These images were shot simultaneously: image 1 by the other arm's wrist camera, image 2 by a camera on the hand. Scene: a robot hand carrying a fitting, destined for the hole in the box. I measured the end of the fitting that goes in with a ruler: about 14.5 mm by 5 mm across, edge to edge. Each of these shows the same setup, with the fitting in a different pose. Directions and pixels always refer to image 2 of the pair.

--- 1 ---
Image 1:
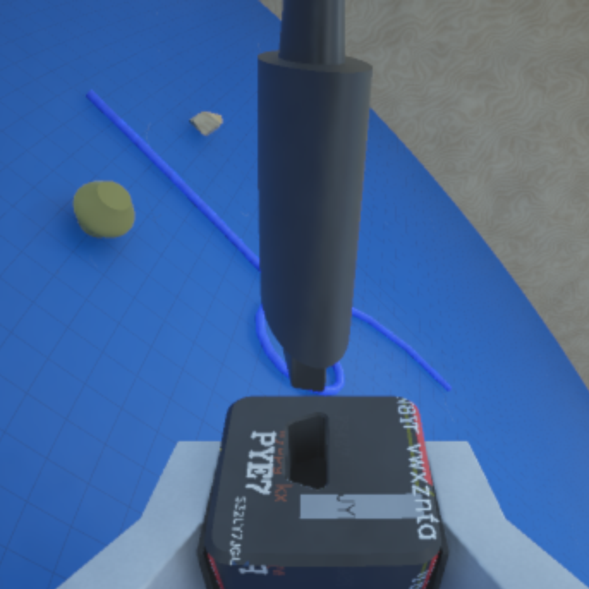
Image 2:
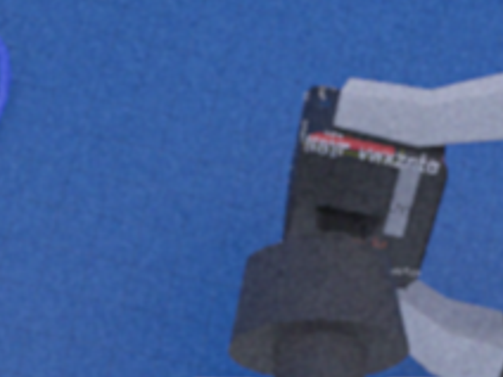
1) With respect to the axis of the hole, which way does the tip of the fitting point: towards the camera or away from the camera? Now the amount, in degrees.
2.4° away
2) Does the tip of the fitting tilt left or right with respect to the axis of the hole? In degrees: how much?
0.4° left
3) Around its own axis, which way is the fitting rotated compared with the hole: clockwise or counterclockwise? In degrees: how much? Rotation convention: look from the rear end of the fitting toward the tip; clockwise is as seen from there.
11.3° counterclockwise
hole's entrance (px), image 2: (346, 223)
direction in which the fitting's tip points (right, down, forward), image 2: [-0.03, -0.52, 0.85]

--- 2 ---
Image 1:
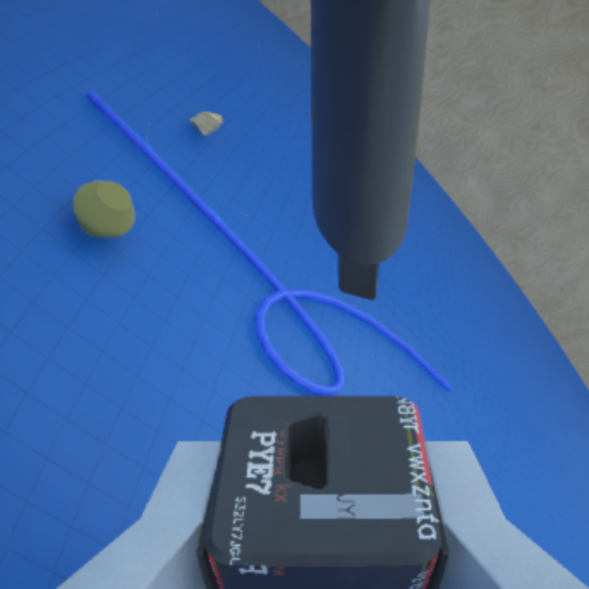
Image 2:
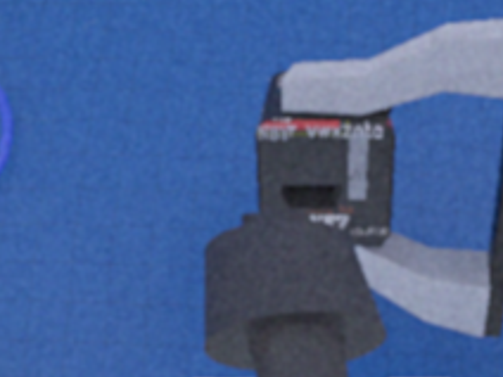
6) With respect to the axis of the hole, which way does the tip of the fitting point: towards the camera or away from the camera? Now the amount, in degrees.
0.9° away
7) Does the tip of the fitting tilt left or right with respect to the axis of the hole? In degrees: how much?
7.6° left
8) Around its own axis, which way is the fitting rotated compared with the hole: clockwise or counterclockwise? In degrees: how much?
0.0°
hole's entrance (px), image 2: (311, 197)
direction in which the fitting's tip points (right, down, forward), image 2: [-0.15, -0.59, 0.80]

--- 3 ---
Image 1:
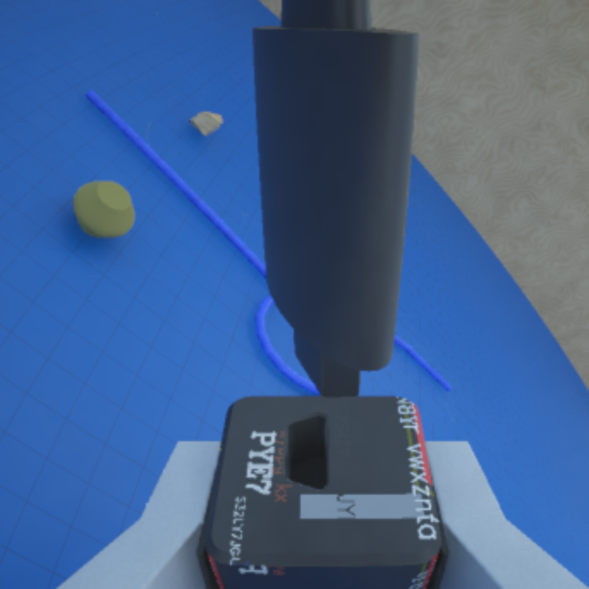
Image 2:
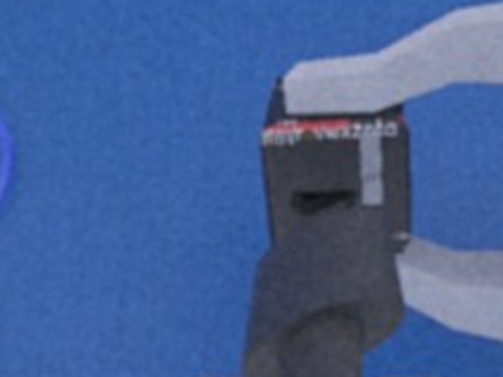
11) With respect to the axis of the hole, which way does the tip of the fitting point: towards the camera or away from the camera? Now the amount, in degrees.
0.0°
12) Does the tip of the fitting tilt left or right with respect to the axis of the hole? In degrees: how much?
0.0°
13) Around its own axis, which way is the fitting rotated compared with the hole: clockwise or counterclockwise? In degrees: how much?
23.5° counterclockwise
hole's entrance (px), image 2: (324, 204)
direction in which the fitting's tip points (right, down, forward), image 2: [-0.02, -0.58, 0.81]
